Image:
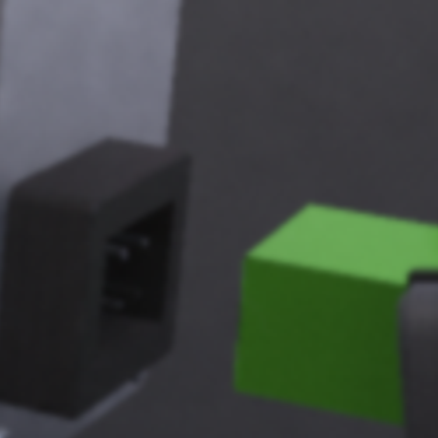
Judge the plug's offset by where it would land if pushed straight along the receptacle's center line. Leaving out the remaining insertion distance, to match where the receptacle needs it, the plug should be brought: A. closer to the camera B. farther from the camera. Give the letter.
B
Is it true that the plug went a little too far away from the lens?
No
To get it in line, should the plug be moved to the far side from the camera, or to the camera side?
To the far side from the camera, 7 mm.
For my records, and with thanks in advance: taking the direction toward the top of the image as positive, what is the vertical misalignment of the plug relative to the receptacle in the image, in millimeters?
+1 mm
